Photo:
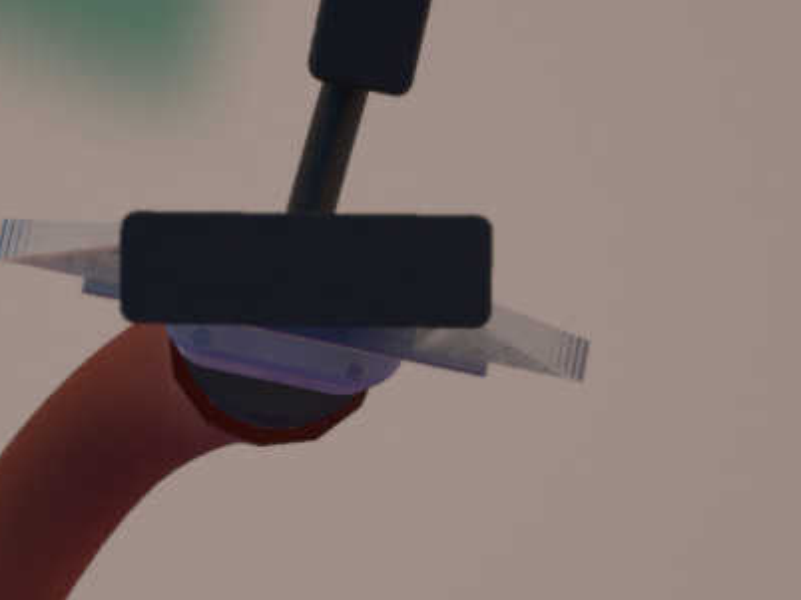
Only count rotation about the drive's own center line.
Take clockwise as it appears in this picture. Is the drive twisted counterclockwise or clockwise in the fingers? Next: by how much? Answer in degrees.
Counterclockwise, 11 degrees

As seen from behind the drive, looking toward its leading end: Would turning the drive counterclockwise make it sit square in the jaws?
Yes

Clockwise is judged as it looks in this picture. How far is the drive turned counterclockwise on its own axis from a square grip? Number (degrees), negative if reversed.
11

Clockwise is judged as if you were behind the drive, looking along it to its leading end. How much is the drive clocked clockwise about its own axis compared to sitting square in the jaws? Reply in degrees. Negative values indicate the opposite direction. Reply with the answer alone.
11
